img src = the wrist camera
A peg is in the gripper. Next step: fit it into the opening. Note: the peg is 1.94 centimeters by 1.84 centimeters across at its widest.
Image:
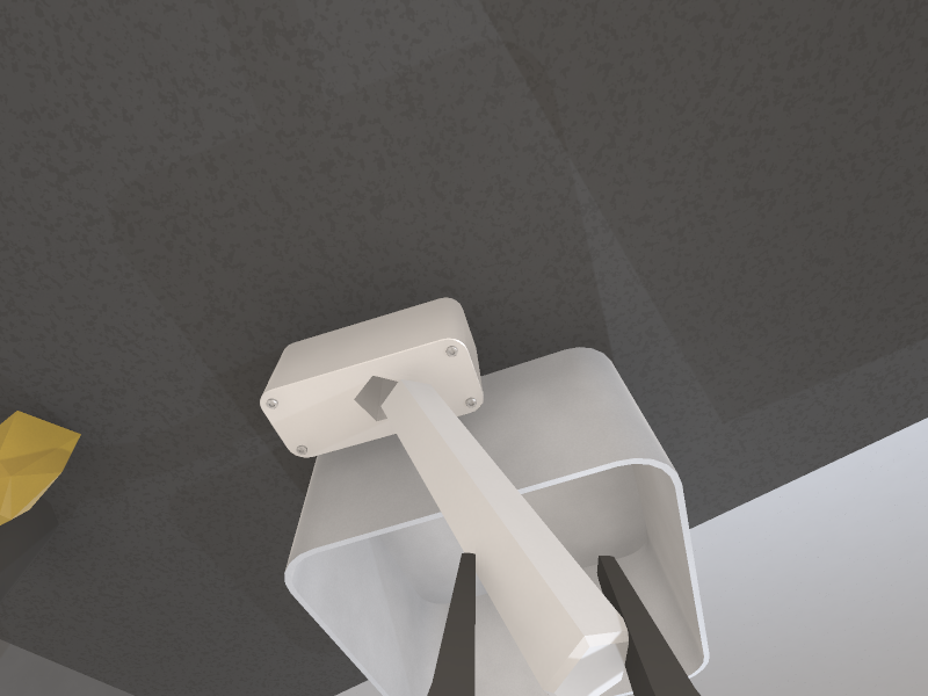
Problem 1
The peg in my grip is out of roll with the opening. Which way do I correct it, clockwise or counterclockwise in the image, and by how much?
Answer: Counterclockwise, by 4°.
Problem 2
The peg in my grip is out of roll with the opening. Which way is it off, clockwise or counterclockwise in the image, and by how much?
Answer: Clockwise, by 4°.
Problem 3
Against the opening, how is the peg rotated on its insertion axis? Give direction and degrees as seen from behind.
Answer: Clockwise 4°
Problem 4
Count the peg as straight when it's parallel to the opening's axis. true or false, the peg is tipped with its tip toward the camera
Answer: false
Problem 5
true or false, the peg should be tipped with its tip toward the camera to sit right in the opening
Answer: true
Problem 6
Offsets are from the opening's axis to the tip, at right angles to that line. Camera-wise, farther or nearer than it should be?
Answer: Nearer
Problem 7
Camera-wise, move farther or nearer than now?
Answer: Farther
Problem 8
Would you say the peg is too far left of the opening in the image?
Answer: No
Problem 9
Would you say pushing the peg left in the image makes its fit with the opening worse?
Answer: No
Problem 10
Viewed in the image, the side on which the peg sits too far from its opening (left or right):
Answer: Right
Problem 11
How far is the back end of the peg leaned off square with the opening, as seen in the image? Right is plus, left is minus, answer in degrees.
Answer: 19°
